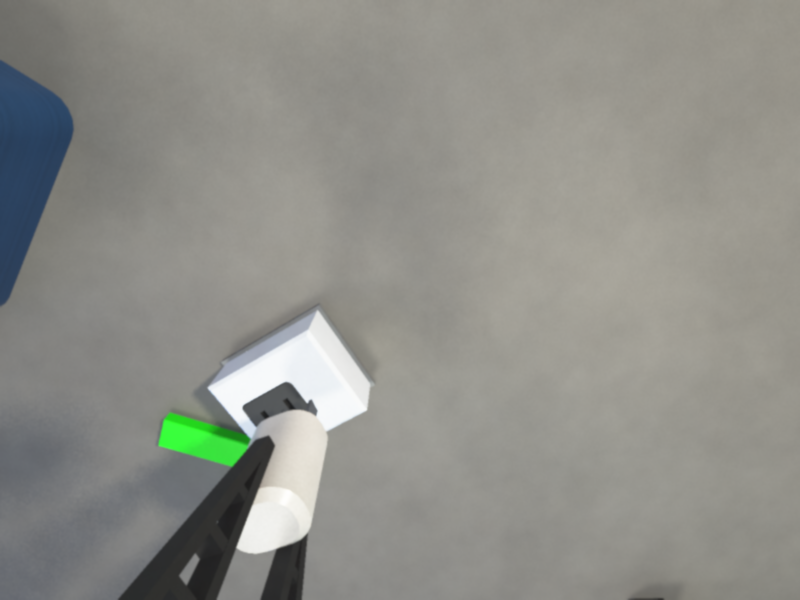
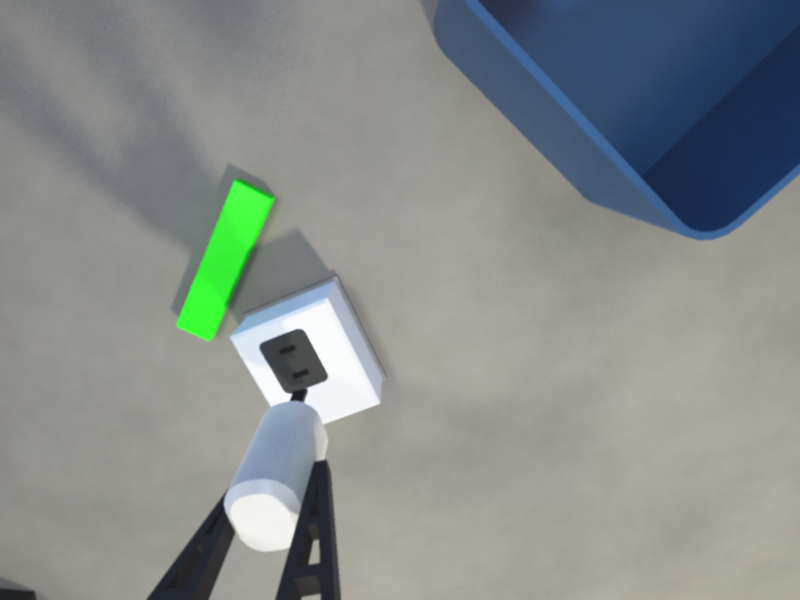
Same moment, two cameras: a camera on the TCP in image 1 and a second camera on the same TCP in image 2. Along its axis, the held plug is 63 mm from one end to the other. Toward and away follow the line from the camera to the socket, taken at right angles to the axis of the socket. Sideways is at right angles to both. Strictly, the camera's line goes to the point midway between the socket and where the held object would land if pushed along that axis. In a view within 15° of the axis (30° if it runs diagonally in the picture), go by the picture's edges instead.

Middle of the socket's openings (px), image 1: (278, 411)
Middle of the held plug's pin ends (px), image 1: (299, 409)
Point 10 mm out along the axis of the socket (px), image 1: (272, 424)
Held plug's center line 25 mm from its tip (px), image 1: (287, 447)
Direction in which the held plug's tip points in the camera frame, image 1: [-0.02, -0.34, 0.94]
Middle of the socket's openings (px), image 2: (294, 362)
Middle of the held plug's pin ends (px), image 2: (305, 403)
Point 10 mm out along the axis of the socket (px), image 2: (288, 373)
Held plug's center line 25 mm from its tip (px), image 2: (292, 441)
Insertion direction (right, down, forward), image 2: [0.00, -0.34, 0.94]
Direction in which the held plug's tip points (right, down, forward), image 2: [0.01, -0.36, 0.93]
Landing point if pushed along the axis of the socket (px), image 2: (310, 389)
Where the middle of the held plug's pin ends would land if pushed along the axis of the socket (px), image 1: (305, 396)
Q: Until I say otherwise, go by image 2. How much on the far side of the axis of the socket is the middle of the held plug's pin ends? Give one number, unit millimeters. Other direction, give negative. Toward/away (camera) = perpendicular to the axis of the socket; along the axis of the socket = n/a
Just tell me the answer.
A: 10.2
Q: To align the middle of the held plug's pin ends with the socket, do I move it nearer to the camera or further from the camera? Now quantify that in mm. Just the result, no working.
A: 10.2 mm nearer
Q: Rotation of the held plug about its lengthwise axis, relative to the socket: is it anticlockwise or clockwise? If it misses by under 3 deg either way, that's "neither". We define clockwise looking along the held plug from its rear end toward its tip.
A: Clockwise
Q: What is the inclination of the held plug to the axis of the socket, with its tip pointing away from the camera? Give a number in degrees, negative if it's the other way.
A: -1
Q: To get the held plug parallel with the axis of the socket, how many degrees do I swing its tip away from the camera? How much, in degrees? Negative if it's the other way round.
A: 1
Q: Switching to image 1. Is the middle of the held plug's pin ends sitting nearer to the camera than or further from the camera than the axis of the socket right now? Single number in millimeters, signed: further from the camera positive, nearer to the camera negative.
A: -12.5
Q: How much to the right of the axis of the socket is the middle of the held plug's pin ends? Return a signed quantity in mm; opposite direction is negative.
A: 8.5
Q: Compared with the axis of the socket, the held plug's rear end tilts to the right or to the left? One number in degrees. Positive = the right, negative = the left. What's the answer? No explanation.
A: 1
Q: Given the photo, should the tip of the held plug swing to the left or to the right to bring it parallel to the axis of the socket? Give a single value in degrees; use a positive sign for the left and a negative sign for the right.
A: -1
